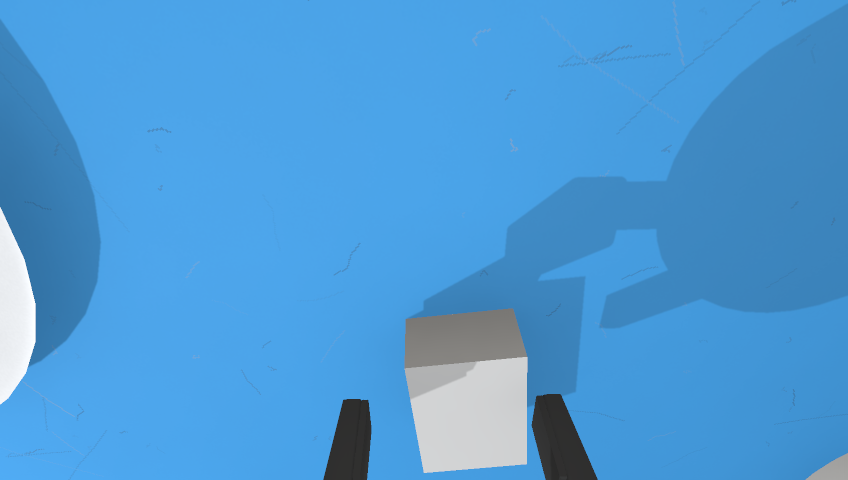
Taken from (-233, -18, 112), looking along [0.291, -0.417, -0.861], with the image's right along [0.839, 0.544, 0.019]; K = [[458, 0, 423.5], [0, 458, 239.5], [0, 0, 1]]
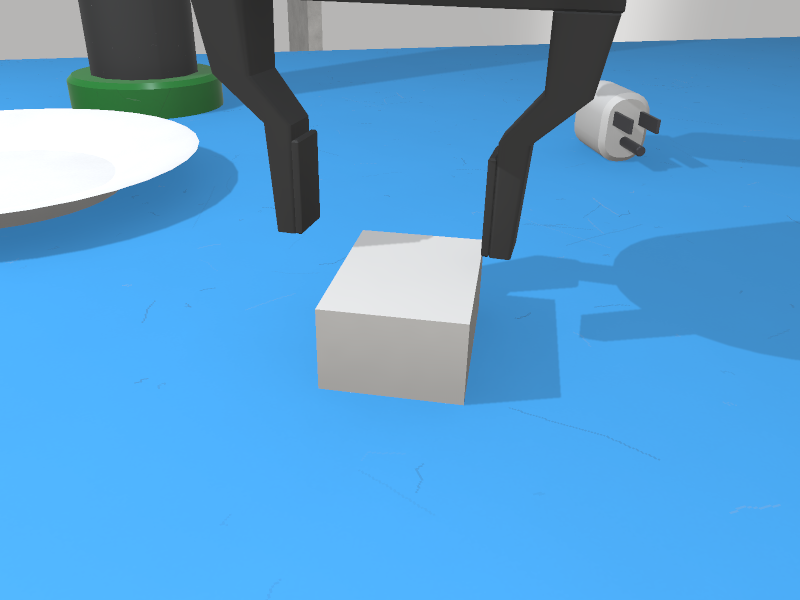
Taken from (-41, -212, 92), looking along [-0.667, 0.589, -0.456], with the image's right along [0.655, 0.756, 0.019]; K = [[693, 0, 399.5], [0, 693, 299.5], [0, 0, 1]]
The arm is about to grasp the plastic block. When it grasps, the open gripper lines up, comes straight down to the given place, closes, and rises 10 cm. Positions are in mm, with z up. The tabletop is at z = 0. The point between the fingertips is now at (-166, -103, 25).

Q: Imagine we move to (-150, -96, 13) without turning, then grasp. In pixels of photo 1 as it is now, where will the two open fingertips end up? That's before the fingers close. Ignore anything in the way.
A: (431, 385) and (579, 381)

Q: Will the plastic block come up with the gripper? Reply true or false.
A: false

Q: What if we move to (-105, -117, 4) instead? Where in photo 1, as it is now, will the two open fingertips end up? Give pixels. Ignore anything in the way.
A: (500, 444) and (623, 441)

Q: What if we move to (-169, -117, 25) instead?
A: (337, 438) and (494, 434)
